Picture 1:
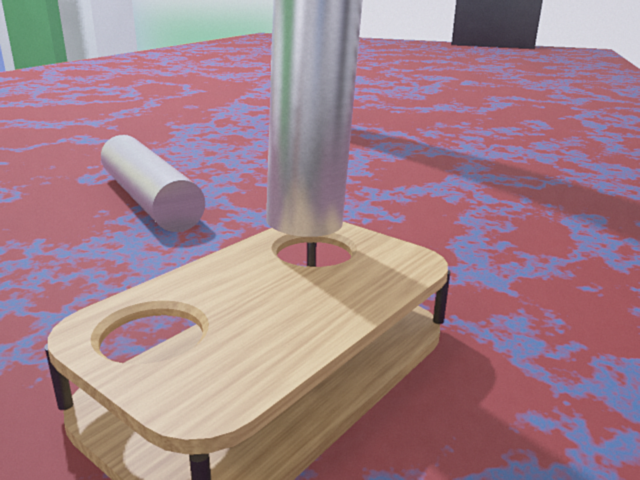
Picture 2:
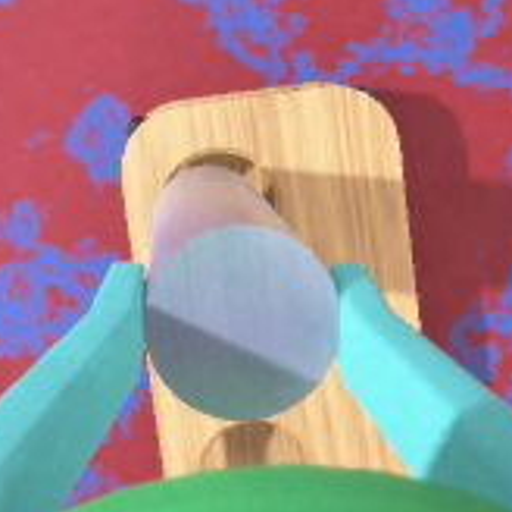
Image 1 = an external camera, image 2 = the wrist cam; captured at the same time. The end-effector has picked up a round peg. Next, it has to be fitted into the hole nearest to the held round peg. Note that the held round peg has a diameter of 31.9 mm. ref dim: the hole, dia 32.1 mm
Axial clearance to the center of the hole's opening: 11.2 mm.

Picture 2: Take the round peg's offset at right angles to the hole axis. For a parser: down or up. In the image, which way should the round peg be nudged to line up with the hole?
up
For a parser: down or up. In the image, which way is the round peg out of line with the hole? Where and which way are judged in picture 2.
down
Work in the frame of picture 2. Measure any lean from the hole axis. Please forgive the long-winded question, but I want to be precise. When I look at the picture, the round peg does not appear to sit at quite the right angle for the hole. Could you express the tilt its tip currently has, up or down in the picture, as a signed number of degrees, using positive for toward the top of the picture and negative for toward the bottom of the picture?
-3°
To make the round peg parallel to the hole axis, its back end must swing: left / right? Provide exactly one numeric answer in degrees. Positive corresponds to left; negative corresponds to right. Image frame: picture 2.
1
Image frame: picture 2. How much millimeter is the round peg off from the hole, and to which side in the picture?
4 mm to the left
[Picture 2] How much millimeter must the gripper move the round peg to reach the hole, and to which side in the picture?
4 mm to the right
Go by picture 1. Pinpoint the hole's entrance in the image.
(314, 247)
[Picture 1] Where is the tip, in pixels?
(304, 221)
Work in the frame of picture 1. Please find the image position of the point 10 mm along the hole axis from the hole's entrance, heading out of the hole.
(314, 225)
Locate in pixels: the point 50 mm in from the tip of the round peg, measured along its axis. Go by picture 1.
(311, 99)
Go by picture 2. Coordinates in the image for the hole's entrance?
(221, 208)
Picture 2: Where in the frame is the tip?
(208, 222)
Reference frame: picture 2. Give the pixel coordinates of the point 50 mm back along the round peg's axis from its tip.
(218, 251)
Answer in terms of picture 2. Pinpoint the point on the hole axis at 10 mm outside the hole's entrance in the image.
(222, 214)
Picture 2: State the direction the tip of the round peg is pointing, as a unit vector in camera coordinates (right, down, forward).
[-0.04, -0.07, 1.00]
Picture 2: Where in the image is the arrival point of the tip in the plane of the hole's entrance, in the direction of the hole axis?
(207, 215)
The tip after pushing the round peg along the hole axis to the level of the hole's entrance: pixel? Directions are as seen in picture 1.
(304, 245)
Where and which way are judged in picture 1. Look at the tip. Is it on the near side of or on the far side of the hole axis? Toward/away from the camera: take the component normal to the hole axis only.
far side
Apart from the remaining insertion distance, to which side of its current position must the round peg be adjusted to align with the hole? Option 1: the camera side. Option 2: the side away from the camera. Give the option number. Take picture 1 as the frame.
1
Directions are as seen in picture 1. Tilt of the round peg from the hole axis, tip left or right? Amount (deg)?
left, 3 degrees
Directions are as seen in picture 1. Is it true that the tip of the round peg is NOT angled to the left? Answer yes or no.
no
